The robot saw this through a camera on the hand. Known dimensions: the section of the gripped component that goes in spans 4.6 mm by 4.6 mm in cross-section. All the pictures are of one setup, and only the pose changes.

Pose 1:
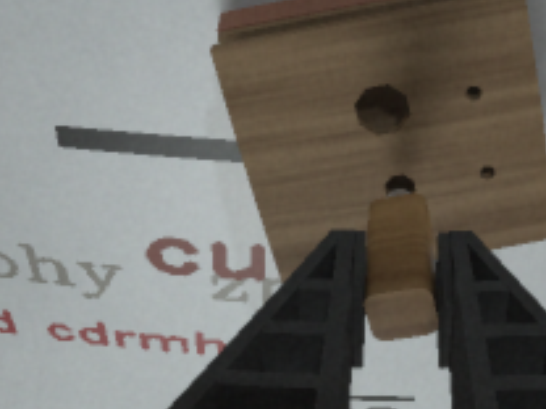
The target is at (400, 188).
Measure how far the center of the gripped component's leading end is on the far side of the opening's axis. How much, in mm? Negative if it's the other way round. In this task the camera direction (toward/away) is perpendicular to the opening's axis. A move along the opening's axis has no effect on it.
0.0
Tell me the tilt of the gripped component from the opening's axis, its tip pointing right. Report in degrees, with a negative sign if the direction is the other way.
0
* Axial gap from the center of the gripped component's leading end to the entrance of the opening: 3.2 mm

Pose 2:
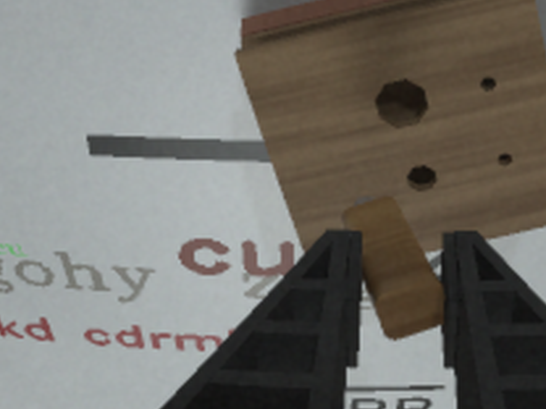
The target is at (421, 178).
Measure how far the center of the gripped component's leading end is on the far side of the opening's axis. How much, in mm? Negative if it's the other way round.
-0.4
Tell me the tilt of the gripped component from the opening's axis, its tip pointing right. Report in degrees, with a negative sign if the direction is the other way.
-14
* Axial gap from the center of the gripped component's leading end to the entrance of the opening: 9.6 mm

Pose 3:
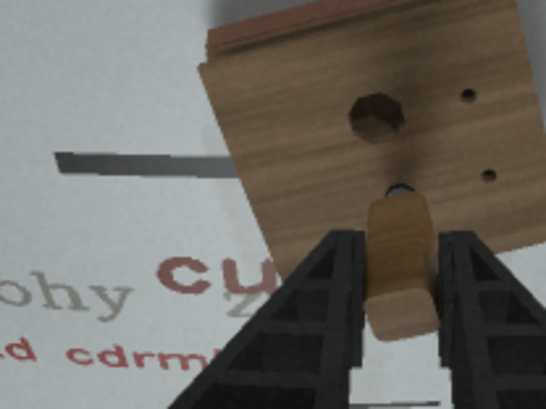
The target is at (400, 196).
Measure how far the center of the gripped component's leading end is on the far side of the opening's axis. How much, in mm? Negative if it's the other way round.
0.0
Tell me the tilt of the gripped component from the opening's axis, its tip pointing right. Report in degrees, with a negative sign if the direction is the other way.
0
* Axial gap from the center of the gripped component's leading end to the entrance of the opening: 0.2 mm

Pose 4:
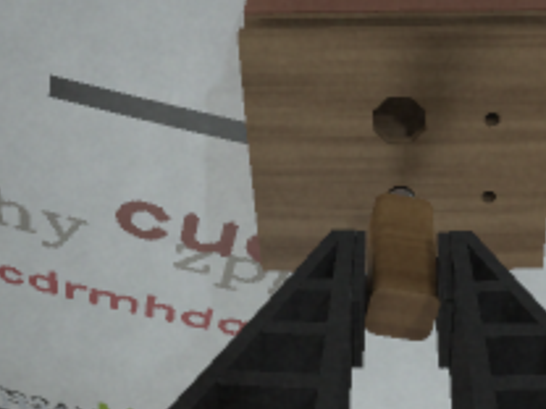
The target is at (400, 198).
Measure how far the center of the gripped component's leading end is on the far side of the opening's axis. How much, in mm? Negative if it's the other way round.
-1.6
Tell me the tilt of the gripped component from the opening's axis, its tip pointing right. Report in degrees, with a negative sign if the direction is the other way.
0
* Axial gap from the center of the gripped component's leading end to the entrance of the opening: 2.3 mm

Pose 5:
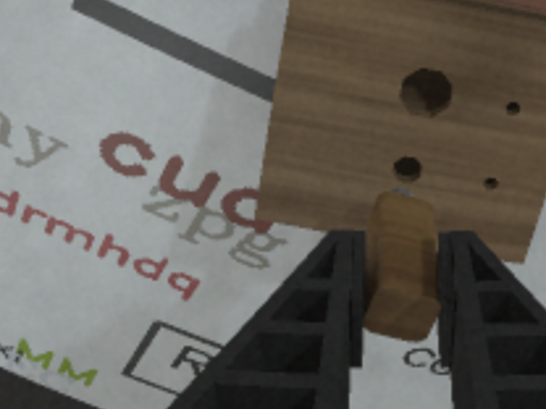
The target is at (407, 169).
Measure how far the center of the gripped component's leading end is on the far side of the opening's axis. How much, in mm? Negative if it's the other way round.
0.6
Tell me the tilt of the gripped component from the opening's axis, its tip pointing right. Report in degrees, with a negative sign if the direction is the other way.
0
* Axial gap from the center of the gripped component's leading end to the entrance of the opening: 7.8 mm

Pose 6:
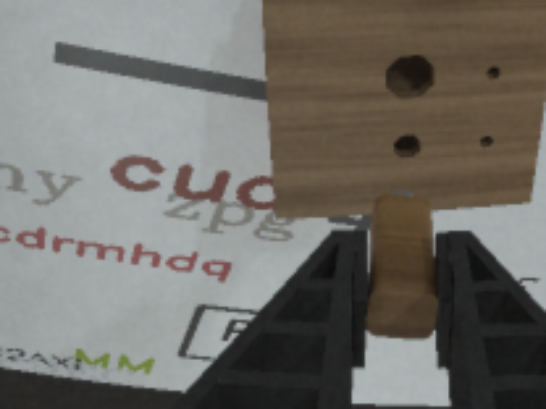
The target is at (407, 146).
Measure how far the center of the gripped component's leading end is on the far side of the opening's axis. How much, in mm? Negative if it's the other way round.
-2.6
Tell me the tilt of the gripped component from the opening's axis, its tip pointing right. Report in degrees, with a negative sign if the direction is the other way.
6
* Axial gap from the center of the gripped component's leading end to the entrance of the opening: 16.7 mm

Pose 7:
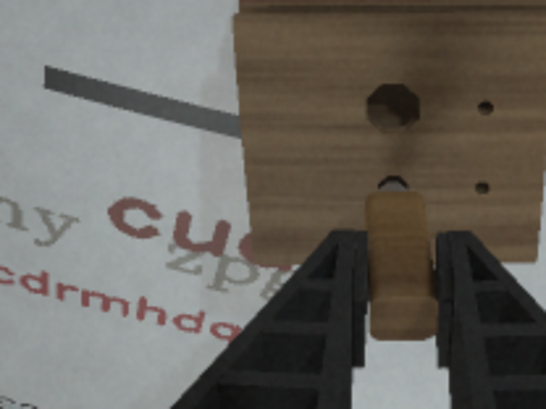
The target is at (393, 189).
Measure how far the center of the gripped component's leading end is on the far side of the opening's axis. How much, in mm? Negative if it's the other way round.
-1.1
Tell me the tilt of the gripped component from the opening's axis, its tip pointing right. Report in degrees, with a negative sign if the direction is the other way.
-3
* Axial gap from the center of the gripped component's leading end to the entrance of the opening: 2.4 mm
